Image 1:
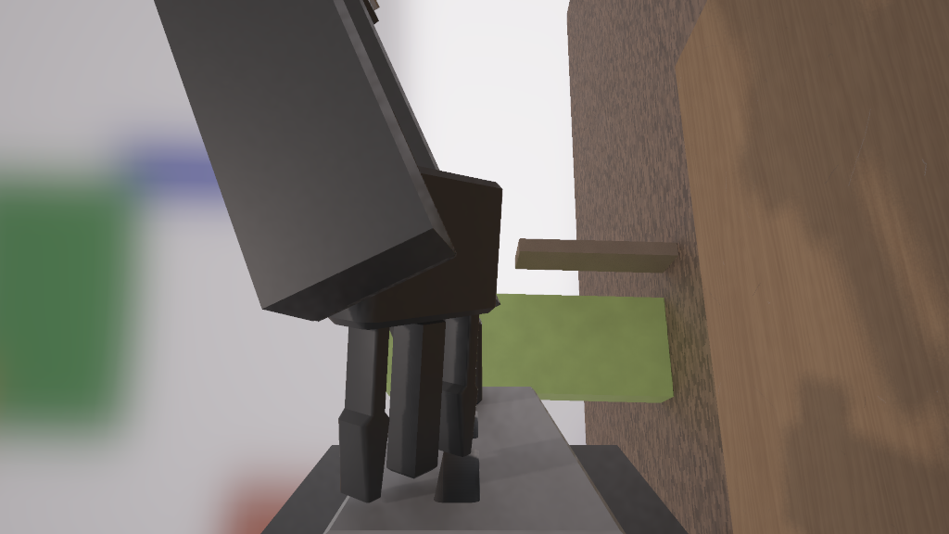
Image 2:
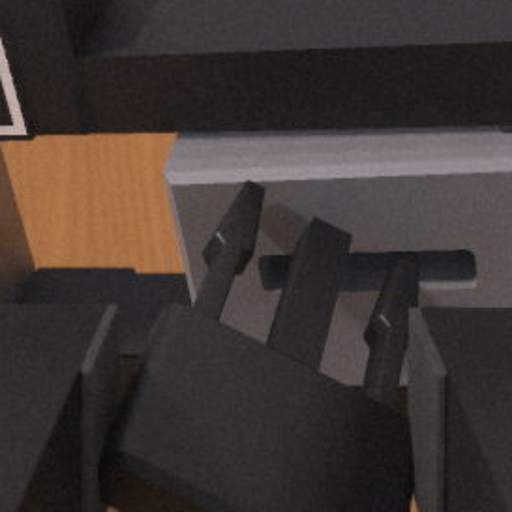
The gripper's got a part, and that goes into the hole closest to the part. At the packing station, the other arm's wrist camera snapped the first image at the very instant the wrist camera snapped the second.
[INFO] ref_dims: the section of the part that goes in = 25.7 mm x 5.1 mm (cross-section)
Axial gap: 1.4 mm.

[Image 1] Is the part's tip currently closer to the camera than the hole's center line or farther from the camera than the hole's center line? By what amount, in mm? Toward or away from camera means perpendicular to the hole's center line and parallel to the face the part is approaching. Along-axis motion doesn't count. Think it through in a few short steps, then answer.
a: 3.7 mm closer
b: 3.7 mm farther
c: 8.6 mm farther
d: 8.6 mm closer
Image 1: tip at (411, 470), hole at (459, 471)
Image 2: tip at (325, 236), hole at (366, 271)
Let g be the gap along the axis, d the offset away from image 1's camera, and s the offset to the right in image 1
s ≈ -6.9 mm
In image 1 it looks 0.2 mm out along the axis: 0.96 g + 0.28 d + 0.01 s = 0.2
In image 2 it looks -5.3 mm across the axis (right is positive): 0.97 d + 0.25 s = -5.3
Solving: g = 1.4 mm, d = -3.7 mm
Final answer: a
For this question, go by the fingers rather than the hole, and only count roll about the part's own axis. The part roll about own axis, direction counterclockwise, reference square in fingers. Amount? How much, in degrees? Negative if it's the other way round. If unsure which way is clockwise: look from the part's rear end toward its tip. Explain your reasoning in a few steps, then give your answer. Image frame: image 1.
Across its tip, its midline runs from (398, 465) to (426, 475)
Square in the fingers, that would run from (394, 468) to (429, 472)
So it's rolled about 23° clockwise
Final answer: -23
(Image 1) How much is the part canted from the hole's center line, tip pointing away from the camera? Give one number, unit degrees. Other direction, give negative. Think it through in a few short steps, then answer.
If it were straight, the part would be seen about 74° from end-on
It's seen about 68° from end-on
Its rear end leans 74 - 68 = 6° closer to the camera, so its tip points farther from the camera
Final answer: +6
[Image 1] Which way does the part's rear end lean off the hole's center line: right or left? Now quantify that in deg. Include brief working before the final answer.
Tip at (411, 470)
30 mm back along its center line: (423, 258)
If it were straight, that would be at (413, 258)
The difference has a component of 11.4 px right
At about 7.1 px/mm, that's 11.4 / 7.1 = 1.6 mm
Its rear end leans asin(1.6 / 30) = 3° that way, so its tip points left
Final answer: right, 3°
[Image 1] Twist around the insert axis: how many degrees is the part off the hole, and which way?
33°, clockwise
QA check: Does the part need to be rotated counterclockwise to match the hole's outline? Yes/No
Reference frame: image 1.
Yes
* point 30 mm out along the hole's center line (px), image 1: (459, 269)
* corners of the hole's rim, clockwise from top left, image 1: (443, 449), (478, 449), (480, 502), (433, 502)
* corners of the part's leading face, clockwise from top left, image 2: (247, 178), (421, 266), (401, 292), (231, 206)
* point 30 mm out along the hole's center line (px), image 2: (346, 467)
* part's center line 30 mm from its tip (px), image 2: (268, 441)
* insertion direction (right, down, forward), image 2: [0.15, -0.44, 0.89]
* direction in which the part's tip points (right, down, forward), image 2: [0.24, -0.50, 0.83]
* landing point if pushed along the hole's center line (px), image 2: (326, 229)
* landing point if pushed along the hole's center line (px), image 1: (411, 480)
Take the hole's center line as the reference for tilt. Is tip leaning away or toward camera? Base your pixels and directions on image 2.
toward
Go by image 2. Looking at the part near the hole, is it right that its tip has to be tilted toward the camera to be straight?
No
